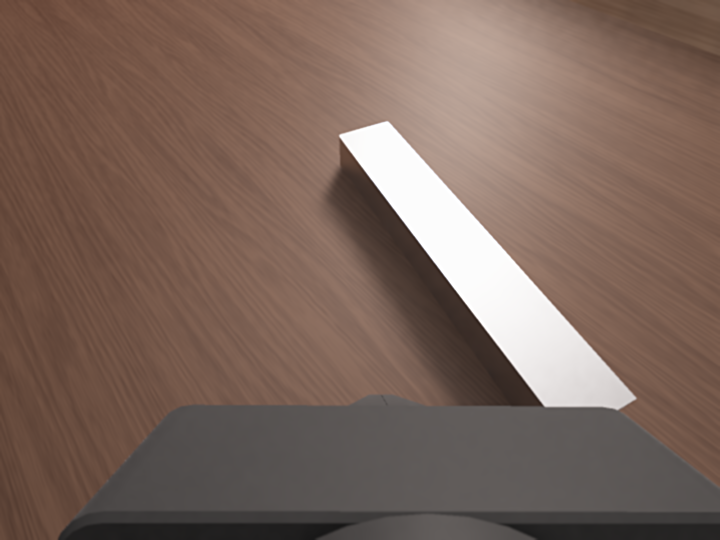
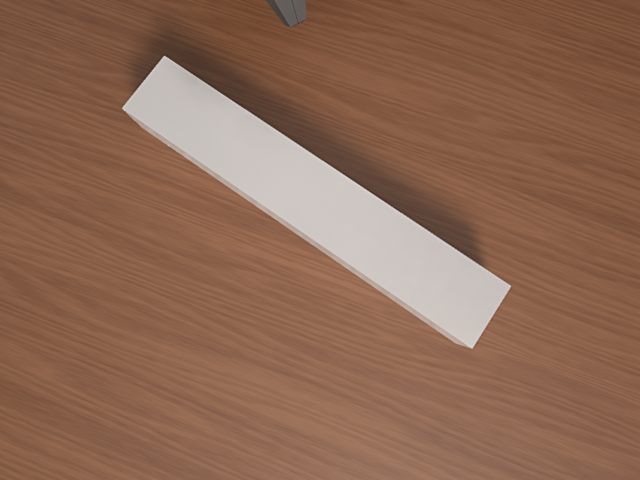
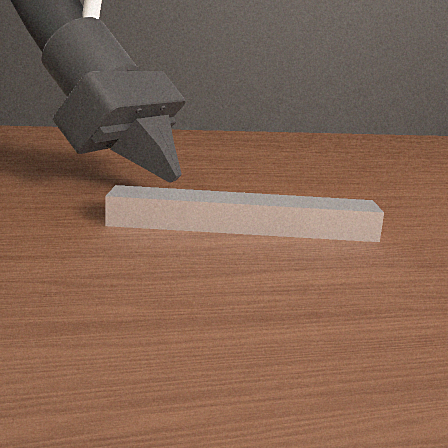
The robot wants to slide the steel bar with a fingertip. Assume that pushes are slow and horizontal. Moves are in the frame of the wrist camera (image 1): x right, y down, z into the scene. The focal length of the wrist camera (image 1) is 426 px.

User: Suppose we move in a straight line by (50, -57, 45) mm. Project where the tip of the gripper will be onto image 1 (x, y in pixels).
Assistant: (481, 253)

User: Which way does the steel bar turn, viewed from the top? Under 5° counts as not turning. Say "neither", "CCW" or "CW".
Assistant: CCW

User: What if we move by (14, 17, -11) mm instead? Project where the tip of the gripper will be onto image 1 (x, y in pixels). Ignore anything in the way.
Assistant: (423, 466)

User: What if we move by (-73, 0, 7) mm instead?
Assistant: (187, 399)

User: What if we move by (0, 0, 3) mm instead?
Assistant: (380, 402)
